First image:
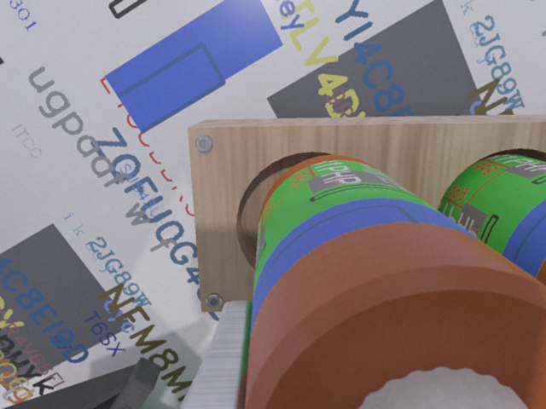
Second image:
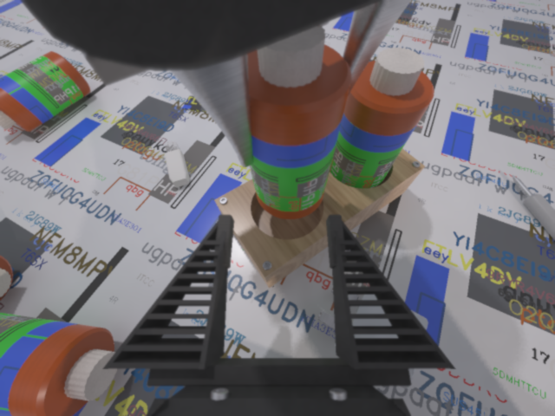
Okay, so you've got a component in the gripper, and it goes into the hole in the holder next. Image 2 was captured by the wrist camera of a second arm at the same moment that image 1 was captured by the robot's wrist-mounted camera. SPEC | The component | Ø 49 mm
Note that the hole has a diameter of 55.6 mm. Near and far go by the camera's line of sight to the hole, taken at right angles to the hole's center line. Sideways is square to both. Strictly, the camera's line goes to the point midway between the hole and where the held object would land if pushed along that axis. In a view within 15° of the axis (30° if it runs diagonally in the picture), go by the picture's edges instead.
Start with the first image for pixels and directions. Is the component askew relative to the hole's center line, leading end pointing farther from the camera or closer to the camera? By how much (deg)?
0°
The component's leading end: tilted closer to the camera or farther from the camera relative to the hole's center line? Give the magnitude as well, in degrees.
0°
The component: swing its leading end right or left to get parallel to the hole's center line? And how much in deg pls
0°
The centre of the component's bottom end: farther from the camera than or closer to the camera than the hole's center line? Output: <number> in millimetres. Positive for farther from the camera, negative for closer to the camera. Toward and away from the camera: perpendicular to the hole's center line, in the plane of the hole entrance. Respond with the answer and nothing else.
-1.8
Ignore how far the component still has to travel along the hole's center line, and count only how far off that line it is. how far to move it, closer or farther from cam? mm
farther, 1.8 mm
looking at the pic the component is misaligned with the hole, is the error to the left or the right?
to the right
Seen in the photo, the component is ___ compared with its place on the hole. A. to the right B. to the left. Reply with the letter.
A
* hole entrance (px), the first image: (310, 225)
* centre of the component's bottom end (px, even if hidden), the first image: (329, 224)
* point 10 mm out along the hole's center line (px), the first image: (313, 235)
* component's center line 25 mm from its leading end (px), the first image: (343, 253)
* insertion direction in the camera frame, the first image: [-0.02, -0.28, 0.96]
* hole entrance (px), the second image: (287, 205)
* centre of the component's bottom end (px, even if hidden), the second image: (289, 190)
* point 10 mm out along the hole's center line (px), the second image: (287, 198)
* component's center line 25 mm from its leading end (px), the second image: (289, 169)
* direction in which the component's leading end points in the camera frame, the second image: [0.03, 0.47, 0.88]
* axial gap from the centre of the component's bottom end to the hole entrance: 10.3 mm
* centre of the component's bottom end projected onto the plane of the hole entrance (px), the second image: (289, 198)
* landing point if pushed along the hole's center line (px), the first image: (325, 215)
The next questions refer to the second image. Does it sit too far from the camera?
Yes.
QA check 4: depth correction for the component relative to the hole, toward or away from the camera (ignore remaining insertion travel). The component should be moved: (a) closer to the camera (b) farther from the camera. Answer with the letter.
a
